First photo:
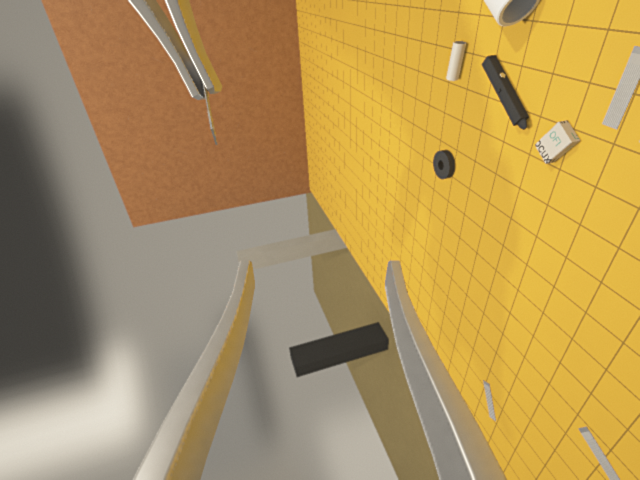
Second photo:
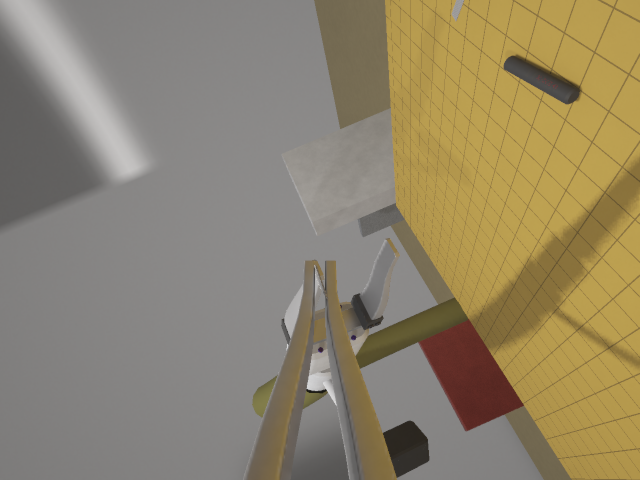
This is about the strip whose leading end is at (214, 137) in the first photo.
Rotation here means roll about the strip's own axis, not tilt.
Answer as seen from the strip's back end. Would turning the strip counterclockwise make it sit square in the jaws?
no
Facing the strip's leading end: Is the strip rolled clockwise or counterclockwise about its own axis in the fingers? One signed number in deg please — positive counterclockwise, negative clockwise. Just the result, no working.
-20
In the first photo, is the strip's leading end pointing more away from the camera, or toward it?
toward
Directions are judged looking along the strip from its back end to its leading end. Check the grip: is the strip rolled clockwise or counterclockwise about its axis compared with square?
counterclockwise
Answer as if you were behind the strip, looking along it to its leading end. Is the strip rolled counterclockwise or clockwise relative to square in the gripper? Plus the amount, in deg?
counterclockwise, 20°
